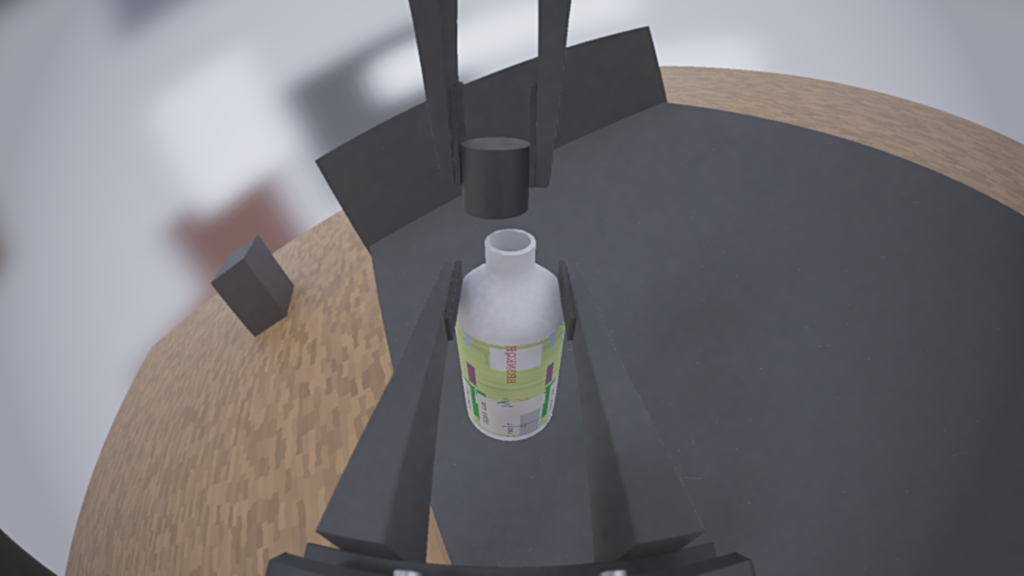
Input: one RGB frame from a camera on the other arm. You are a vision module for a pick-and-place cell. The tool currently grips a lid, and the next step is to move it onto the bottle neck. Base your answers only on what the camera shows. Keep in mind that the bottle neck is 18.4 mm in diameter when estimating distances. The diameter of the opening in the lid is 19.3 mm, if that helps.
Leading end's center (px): (495, 207)
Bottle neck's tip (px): (510, 240)
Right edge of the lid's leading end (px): (528, 207)
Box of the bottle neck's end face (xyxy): [485, 228, 535, 254]
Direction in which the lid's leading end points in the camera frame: [-0.01, 0.85, 0.53]
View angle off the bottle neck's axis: 59°
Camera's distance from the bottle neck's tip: 13.7 cm
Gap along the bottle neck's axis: 11.9 mm
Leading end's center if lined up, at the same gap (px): (510, 211)
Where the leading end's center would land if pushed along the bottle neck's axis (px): (496, 236)

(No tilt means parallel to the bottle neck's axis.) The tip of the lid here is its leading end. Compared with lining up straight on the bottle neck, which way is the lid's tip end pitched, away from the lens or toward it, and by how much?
Toward the lens, 5°

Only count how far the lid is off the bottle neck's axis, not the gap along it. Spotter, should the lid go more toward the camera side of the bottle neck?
Yes

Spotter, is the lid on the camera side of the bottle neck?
No
